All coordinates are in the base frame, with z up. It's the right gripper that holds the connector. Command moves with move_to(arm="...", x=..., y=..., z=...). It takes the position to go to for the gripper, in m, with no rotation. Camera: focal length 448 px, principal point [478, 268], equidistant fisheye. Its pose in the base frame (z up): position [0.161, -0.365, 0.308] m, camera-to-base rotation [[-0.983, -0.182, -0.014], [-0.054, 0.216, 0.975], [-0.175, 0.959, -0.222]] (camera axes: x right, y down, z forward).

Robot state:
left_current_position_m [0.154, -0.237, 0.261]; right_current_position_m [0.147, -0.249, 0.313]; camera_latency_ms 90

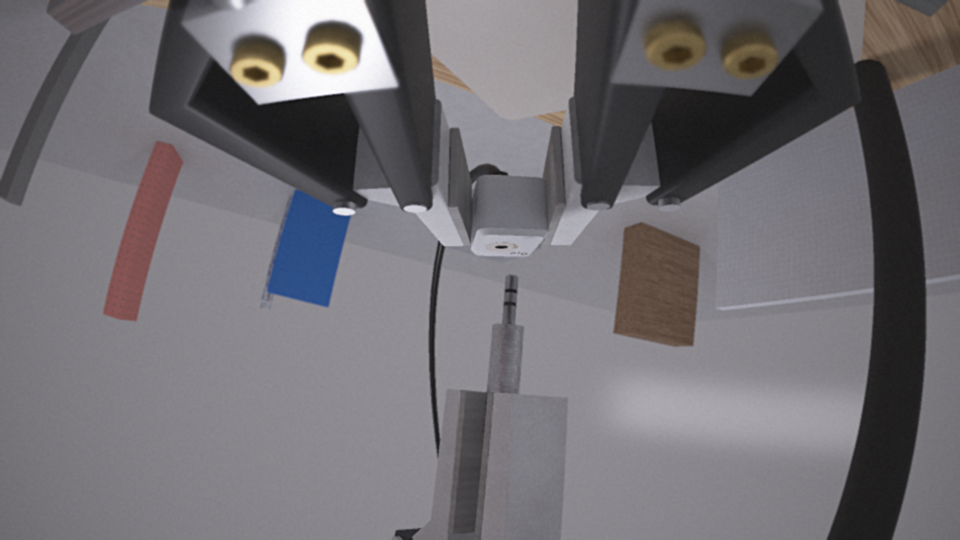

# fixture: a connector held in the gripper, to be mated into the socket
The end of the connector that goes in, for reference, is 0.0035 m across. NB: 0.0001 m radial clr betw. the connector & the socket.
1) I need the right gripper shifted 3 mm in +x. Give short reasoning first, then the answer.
Now at [0.147, -0.249, 0.313]
Move by [0.003, 0.000, 0.000]
x: 0.147 + 0.003 = 0.150
y: -0.249 + 0.000 = -0.249
z: 0.313 + 0.000 = 0.313
Answer: move_to(arm="right", x=0.150, y=-0.249, z=0.313)
